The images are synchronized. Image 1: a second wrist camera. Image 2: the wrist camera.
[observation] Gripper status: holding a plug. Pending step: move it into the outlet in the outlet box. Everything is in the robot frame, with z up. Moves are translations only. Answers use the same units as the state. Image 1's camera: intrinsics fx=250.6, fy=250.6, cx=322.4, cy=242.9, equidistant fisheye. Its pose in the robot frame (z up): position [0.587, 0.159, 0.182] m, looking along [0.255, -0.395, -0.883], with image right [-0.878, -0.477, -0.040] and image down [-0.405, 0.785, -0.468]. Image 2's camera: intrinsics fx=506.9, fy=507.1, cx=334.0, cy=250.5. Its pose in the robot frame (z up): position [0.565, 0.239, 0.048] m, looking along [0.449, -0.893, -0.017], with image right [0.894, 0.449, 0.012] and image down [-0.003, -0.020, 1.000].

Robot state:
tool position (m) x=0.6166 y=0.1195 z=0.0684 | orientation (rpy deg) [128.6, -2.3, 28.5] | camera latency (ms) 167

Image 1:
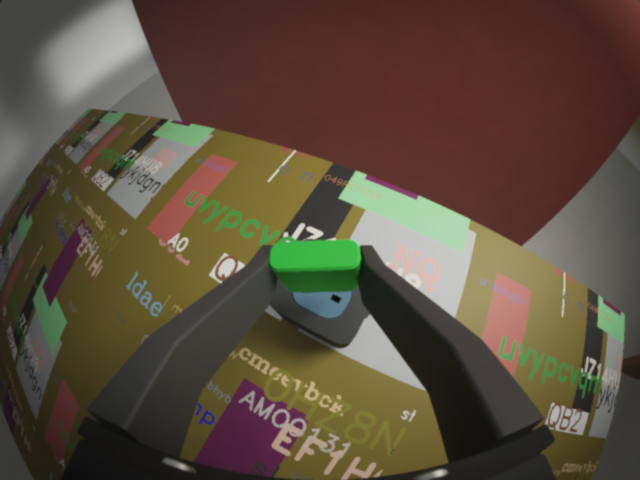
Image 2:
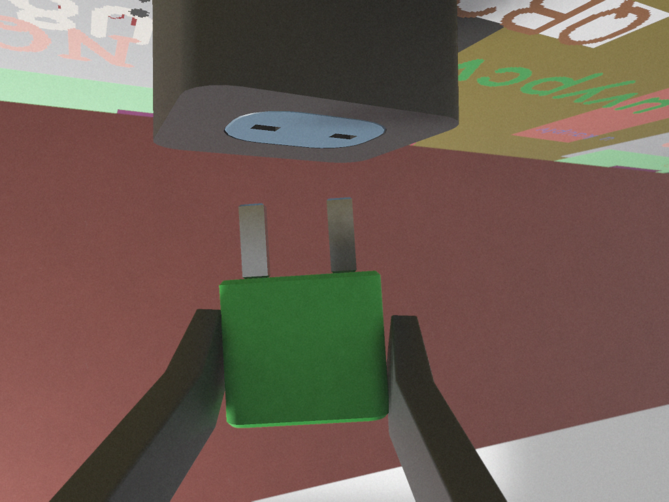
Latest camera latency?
167 ms
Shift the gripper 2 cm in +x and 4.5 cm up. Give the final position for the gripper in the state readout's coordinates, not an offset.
x=0.6366 y=0.1195 z=0.1134
